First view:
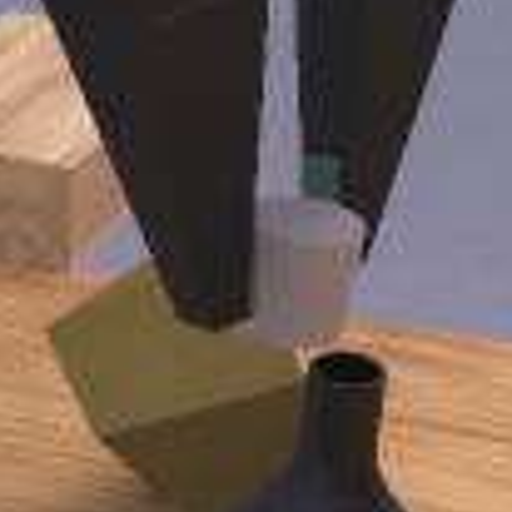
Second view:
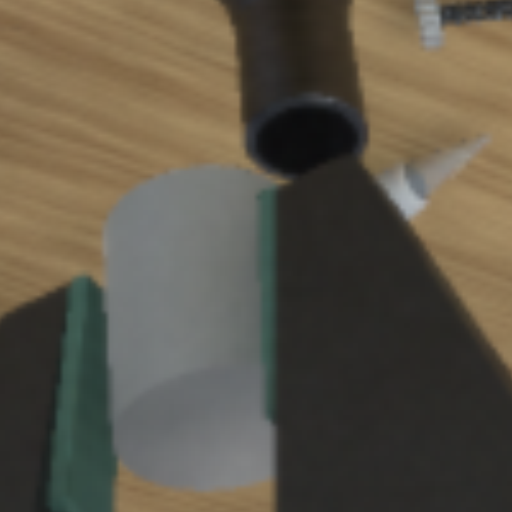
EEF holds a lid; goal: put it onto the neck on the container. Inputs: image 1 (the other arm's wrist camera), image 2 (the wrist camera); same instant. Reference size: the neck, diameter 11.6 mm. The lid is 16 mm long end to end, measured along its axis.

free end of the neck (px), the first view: (347, 368)
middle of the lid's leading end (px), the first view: (285, 322)
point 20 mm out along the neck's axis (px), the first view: (363, 243)
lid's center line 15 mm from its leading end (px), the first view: (303, 226)
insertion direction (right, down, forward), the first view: [-0.02, 0.88, 0.48]
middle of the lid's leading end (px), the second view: (200, 226)
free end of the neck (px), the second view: (306, 141)
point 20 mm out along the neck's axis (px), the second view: (335, 368)
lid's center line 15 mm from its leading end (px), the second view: (221, 414)
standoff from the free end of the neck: 8.2 mm
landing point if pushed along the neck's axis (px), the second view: (196, 141)
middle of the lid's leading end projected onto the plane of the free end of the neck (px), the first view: (280, 372)
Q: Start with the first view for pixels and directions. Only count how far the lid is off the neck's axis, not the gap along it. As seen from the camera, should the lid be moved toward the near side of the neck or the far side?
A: far
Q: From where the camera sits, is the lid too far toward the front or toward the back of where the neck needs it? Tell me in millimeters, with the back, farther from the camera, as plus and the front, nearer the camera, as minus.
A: -3.4 mm
